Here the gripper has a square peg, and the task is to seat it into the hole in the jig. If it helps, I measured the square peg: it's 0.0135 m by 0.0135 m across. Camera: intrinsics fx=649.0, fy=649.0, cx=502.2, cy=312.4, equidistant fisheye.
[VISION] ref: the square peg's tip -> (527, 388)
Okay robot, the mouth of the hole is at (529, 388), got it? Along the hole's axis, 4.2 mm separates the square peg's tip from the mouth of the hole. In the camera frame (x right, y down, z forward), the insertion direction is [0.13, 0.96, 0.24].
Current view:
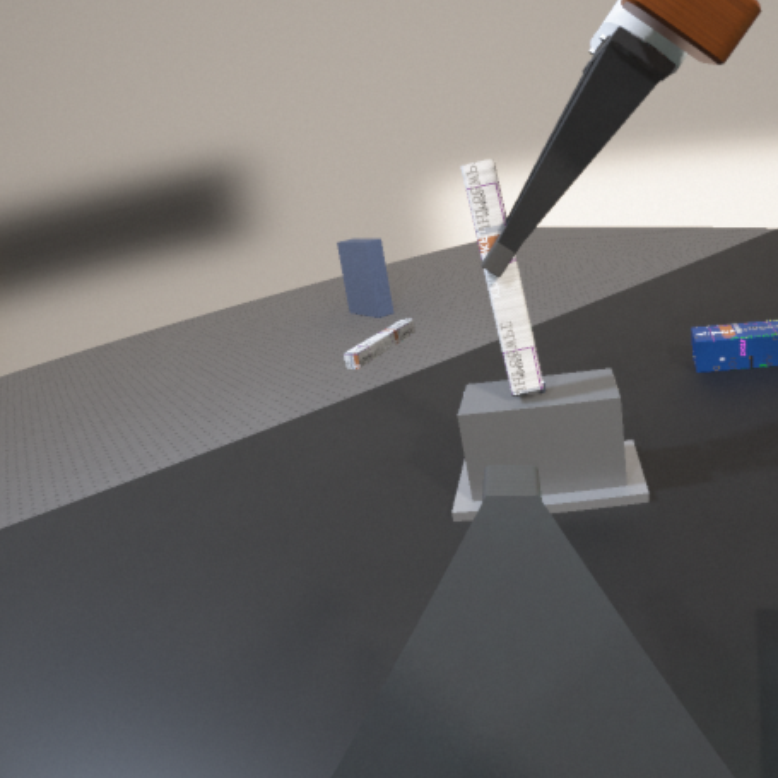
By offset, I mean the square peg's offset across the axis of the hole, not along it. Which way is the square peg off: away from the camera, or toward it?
toward
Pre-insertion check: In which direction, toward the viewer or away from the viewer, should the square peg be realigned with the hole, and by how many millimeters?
Away from the viewer, 10 mm
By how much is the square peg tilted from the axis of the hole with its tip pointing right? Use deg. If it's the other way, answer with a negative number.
4.8
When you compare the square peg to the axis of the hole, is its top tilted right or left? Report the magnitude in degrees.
left, 4.8 degrees
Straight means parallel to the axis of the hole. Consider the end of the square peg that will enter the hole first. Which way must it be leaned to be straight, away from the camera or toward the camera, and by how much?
Away from the camera, 6.6°
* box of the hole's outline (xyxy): [512, 381, 545, 396]
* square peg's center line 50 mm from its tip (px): (502, 272)
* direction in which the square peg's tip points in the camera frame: [0.22, 0.97, 0.12]
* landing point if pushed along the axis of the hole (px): (529, 397)
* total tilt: 8.1 degrees
